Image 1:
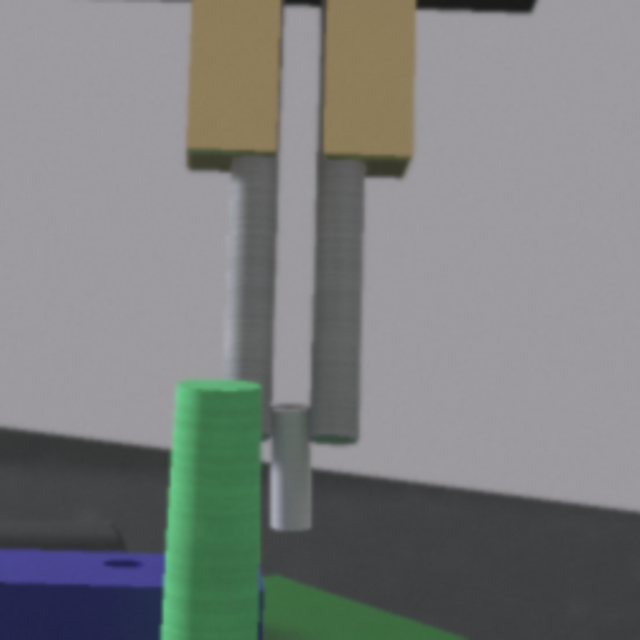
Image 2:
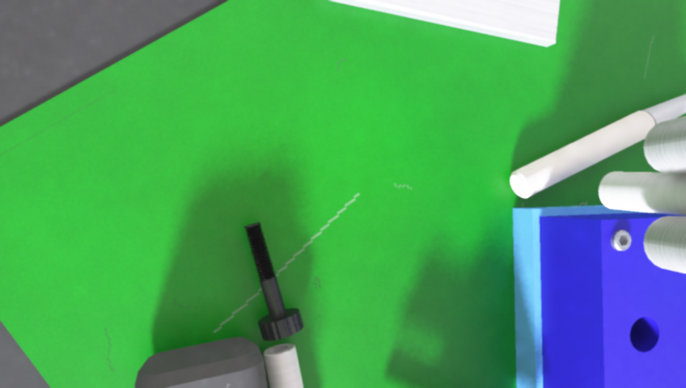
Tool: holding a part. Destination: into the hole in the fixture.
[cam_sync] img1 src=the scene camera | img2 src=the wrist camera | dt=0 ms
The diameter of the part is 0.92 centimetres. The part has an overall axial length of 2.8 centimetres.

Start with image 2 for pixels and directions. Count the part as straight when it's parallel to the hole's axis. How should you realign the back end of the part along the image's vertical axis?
Tilt it up

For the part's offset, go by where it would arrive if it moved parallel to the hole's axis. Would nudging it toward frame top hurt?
Yes

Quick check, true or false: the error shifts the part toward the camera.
True

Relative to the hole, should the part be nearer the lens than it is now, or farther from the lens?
Farther

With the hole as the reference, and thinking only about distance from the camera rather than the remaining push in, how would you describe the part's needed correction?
Further from the camera

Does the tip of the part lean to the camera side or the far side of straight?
It leans to the camera side, by 3°.
